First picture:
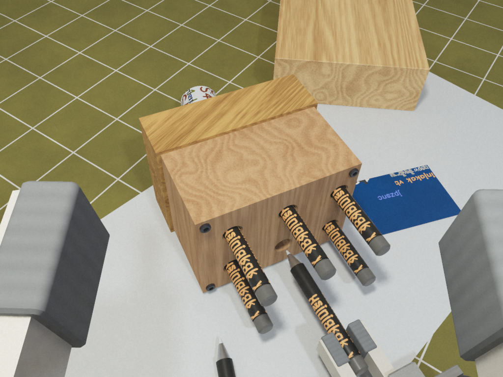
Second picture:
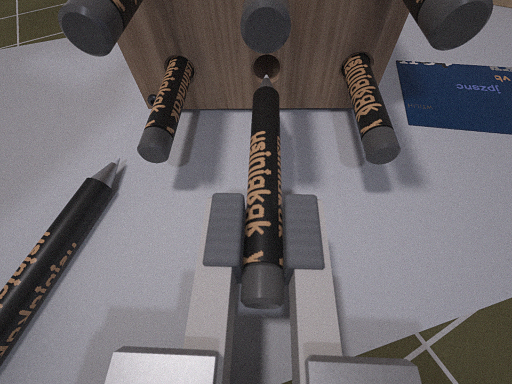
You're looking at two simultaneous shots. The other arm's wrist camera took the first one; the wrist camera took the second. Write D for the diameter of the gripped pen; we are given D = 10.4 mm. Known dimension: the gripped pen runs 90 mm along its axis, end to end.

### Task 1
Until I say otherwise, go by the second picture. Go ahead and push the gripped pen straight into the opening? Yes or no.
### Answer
Yes. It's lined up and straight, so push it straight in.
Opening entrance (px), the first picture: [283, 245]
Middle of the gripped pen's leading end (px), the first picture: [286, 250]
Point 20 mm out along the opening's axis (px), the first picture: [297, 268]
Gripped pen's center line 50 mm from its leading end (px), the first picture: [324, 312]
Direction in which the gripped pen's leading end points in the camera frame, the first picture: [-0.44, -0.70, 0.56]
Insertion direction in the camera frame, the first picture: [-0.44, -0.70, 0.56]
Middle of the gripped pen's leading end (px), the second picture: [266, 75]
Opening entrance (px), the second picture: [266, 69]
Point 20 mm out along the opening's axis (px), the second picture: [266, 98]
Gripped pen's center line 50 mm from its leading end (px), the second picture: [264, 169]
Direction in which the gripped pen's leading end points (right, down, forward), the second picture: [0.04, -0.84, 0.53]
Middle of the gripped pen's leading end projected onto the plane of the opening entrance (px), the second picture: [266, 69]
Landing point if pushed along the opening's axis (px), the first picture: [283, 245]
